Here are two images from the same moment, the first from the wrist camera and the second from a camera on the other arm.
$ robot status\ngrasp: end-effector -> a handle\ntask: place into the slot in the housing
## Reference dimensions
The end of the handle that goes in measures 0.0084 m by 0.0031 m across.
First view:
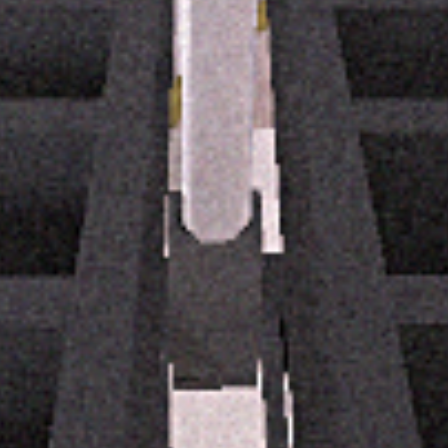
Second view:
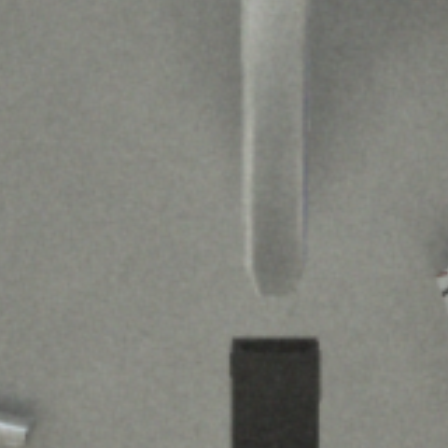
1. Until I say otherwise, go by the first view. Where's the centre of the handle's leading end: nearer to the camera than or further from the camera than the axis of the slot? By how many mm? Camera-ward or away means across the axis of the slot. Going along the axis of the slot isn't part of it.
Nearer, 7.6 mm

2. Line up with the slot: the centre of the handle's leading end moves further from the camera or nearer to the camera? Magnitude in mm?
Further, 7.6 mm

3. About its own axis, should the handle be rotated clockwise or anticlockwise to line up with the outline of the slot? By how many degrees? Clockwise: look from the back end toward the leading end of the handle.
Clockwise, 3°
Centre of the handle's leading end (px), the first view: (216, 233)
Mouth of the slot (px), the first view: (215, 217)
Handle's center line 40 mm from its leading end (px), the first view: (218, 38)
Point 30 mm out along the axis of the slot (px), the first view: (215, 84)
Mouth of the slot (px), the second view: (275, 346)
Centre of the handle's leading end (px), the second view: (275, 293)
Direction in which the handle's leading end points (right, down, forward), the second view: [0.00, 0.96, 0.27]
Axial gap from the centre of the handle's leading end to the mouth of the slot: 10.1 mm
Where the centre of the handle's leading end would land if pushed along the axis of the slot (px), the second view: (275, 365)
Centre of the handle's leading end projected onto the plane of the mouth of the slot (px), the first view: (216, 275)

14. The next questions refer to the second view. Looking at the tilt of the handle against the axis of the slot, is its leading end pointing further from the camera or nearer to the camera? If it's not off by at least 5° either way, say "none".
none
